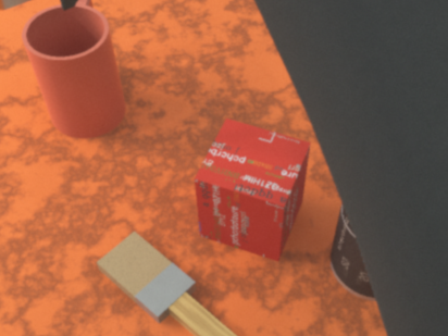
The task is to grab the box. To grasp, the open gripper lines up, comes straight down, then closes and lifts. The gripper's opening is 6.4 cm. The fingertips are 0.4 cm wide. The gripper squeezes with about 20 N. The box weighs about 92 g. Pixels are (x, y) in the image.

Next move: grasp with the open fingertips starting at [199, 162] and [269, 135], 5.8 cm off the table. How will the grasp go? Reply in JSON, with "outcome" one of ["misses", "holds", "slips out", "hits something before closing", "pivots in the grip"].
{"outcome": "slips out"}
